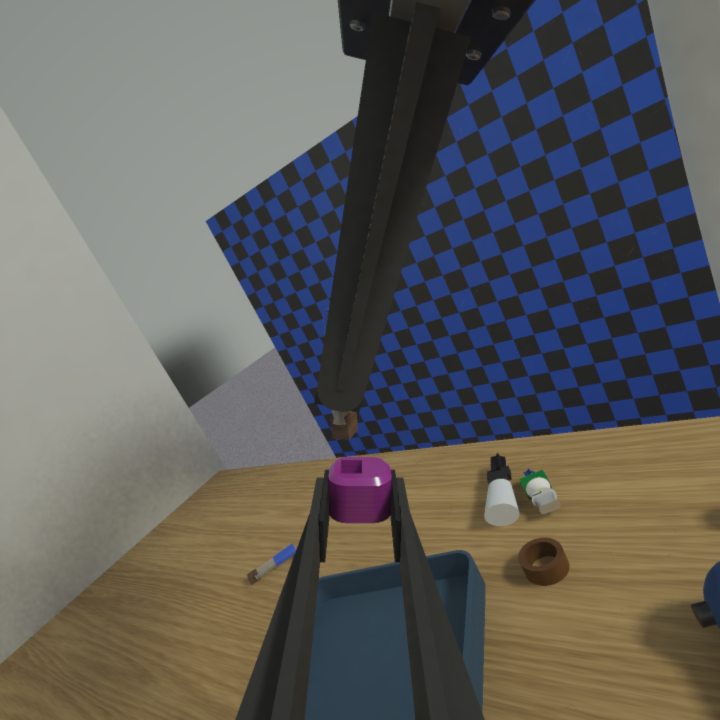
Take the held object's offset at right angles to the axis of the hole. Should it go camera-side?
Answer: Yes.
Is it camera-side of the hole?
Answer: No.
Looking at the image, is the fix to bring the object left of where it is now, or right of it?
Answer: The fix is to bring it right.
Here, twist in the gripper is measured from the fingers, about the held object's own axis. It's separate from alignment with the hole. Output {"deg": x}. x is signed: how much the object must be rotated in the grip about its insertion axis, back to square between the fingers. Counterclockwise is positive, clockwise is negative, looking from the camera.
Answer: {"deg": 19}
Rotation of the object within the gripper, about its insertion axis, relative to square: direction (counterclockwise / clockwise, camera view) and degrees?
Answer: clockwise, 19°
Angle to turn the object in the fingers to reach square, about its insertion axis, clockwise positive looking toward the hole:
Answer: -19°
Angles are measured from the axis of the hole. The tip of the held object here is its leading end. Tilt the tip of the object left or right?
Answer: Left
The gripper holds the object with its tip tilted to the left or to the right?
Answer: The tip is tilted to the right.
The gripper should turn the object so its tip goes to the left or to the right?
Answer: So the tip goes to the left.
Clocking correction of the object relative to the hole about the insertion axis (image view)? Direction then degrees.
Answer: CCW 19 deg
